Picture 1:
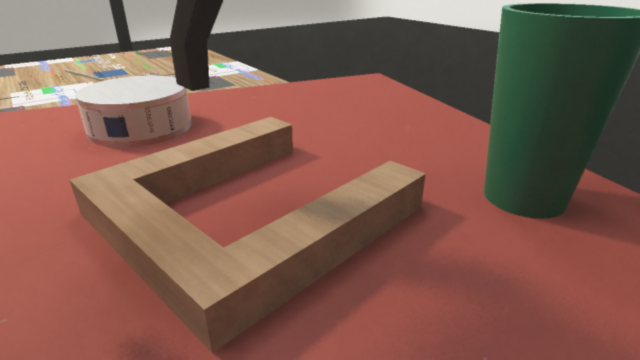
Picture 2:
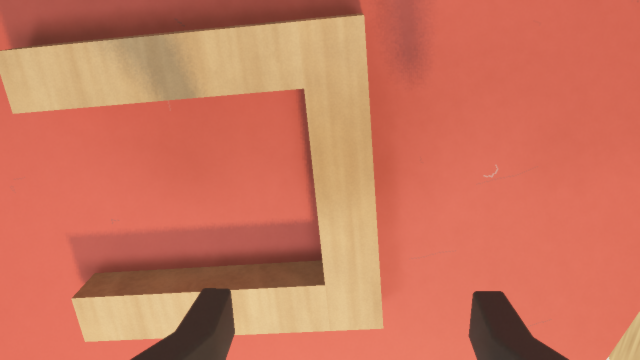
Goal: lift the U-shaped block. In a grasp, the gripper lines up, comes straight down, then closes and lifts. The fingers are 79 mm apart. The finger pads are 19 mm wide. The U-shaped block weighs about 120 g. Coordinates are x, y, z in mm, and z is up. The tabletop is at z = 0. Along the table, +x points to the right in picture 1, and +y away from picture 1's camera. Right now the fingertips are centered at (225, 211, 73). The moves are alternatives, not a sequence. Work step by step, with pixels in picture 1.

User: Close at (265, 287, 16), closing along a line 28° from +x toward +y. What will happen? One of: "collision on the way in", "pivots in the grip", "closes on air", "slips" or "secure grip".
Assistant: Open fingertips: (174, 162) and (288, 140)
Their height above the table: 16 mm
Way in: a finger hits the U-shaped block at (173, 160).
Answer: collision on the way in

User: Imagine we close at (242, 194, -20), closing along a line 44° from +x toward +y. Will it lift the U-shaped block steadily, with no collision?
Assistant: Open fingertips: (80, 330) and (228, 255)
Their height above the table: -20 mm
Way in: a finger hits the table at (217, 219).
Answer: No.

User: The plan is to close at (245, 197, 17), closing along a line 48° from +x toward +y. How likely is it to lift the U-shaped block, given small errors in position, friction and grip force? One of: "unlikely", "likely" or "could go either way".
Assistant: Open fingertips: (70, 268) and (225, 196)
Their height above the table: 17 mm
Way in: clear.
The fingers overlap it by 6 mm from their tips.
Width at the pads: 25 mm
Once gripped, the pads press on it head-on.
Weight: about 120 g
Center of mass: (231, 203), 46 mm horizontally from the middle of where it's gripped
The pads can hold that.
Answer: likely
